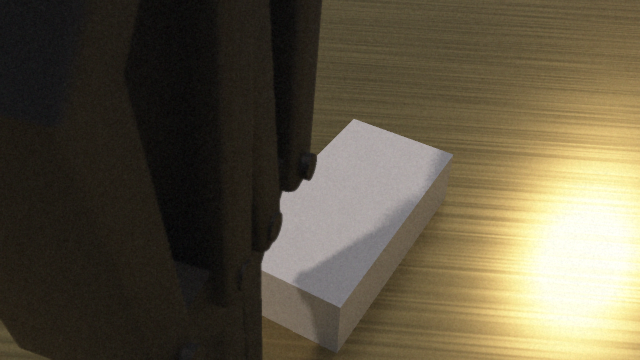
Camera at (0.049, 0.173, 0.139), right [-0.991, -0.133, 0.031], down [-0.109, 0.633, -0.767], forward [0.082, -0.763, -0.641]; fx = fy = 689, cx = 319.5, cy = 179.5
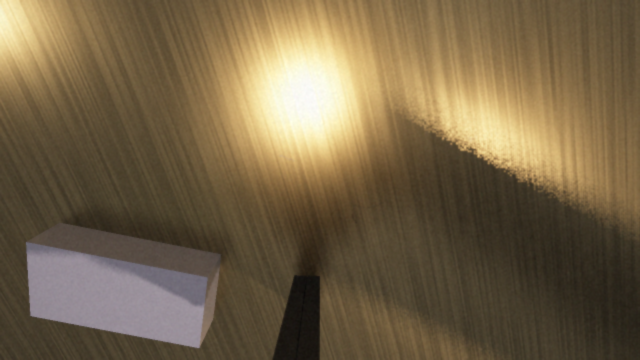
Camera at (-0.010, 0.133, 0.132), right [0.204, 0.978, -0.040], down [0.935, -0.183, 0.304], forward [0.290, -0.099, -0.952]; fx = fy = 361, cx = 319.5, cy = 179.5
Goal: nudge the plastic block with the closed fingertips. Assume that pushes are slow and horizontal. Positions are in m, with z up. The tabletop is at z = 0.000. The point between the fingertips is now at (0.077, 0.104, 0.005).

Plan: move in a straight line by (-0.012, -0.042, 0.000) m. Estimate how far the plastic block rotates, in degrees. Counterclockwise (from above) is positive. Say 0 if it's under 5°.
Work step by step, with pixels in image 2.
The push goes from (307, 295) to (201, 285).
In image 2, it goes mostly left.
The center of mass is at (128, 284). Projected to the push's height, it's at (133, 279).
The push's line passes through the center of mass.
Pushing left, through the center of mass, slides it with almost no turn.
Answer: 0
